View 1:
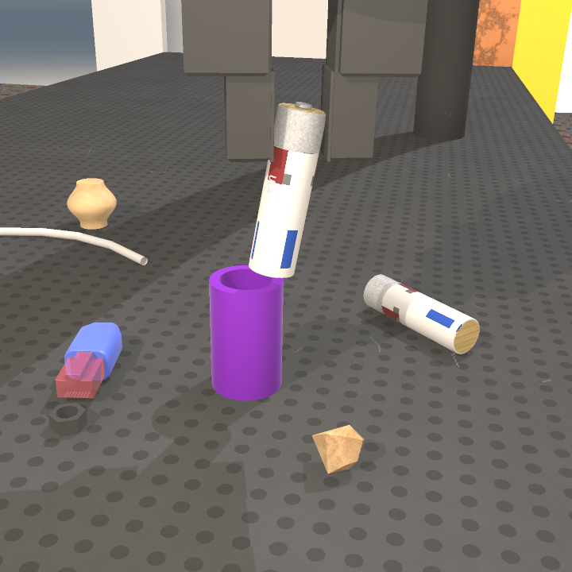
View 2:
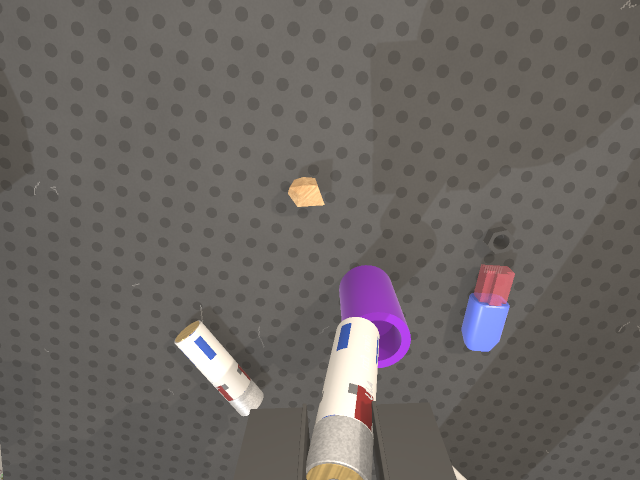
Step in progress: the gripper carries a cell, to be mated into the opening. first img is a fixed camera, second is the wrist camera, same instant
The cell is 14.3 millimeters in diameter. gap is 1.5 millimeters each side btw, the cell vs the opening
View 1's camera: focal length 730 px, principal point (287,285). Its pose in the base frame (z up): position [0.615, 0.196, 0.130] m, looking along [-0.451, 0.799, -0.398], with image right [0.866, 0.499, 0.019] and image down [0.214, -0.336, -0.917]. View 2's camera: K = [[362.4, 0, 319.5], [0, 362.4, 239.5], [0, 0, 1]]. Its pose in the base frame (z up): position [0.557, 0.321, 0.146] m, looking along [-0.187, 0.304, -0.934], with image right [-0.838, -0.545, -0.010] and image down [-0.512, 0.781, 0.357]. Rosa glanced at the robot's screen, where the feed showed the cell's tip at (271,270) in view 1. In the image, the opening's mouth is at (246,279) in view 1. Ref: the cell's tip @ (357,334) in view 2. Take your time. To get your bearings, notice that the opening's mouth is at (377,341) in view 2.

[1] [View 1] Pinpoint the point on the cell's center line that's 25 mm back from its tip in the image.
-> (286,192)
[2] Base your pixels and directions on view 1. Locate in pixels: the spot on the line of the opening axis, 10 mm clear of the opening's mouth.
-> (246,249)
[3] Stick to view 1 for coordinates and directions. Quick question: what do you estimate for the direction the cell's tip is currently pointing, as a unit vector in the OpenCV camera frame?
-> [-0.19, 0.92, 0.34]
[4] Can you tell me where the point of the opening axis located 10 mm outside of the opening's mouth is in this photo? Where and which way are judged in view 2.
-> (381,359)
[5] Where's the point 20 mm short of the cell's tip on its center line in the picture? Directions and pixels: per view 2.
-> (351,378)
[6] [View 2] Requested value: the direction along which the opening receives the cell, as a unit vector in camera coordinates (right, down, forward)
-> [0.01, -0.36, 0.93]
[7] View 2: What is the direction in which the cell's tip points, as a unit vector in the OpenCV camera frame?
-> [0.18, -0.40, 0.90]
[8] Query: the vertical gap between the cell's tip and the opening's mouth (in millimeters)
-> 5.9
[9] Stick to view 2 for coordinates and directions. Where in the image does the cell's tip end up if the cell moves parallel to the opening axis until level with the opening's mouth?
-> (356,324)
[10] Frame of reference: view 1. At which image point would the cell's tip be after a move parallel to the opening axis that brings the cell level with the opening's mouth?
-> (270,287)
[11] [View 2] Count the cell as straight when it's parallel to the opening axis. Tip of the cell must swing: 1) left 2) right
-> 1
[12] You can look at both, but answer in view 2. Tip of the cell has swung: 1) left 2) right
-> 2
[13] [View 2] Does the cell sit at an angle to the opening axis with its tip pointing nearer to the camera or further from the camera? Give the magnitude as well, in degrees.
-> 1° nearer
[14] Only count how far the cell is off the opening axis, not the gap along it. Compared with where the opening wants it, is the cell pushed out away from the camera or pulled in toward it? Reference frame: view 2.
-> Pulled in
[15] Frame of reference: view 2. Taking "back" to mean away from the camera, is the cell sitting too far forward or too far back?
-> too far forward
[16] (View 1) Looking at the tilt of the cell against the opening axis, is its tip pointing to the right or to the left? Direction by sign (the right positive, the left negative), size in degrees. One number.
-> -10
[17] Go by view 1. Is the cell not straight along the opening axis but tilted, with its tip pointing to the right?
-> no
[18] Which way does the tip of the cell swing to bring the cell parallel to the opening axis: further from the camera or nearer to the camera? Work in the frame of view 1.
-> further
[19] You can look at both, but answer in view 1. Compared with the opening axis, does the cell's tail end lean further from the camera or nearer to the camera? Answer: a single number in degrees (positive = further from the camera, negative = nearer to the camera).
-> 3
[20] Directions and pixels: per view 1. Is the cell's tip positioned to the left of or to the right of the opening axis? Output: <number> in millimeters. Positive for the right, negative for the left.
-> 7.8
